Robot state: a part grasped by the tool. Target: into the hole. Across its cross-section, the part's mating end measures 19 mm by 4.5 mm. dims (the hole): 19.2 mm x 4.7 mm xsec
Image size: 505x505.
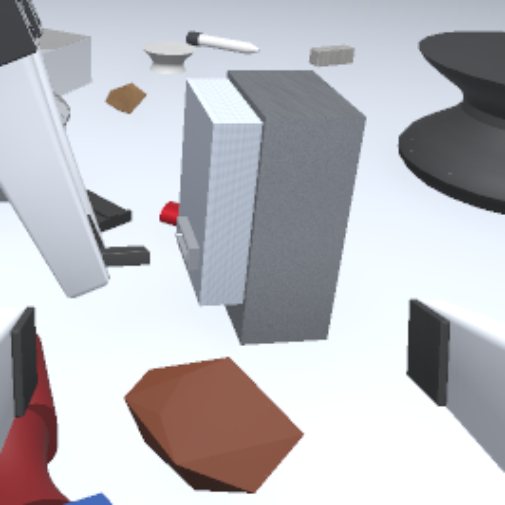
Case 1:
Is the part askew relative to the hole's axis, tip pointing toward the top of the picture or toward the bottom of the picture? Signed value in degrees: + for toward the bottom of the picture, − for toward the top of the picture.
-0.7
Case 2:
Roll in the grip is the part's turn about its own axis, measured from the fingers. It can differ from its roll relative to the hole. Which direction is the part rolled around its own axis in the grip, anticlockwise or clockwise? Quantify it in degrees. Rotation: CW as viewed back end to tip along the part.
Anticlockwise, 16.6°
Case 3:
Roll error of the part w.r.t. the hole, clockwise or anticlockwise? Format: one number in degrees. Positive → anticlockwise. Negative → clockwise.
24.2
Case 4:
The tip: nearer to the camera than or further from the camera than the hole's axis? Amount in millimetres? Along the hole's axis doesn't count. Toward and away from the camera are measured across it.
Can't tell exactly from this view: somewhere between 7 mm nearer and 8 mm further. A closer look or another angle would help.
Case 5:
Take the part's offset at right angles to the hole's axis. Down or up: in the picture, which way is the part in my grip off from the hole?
down
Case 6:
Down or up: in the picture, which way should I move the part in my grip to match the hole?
up
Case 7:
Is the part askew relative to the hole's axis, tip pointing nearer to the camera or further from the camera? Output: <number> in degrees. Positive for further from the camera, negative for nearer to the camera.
-2.7
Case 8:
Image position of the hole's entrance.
x=181, y=242
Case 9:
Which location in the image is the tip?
x=147, y=254
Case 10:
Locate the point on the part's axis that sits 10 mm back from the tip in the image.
x=116, y=256
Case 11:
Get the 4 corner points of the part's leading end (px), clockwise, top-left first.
x=144, y=245, x=149, y=250, x=150, y=264, x=144, y=258
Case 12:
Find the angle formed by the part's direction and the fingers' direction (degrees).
69.8°
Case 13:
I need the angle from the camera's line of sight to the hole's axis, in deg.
79.7°
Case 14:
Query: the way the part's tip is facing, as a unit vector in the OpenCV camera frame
[0.99, -0.05, 0.13]
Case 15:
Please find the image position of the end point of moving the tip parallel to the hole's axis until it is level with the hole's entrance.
x=181, y=253
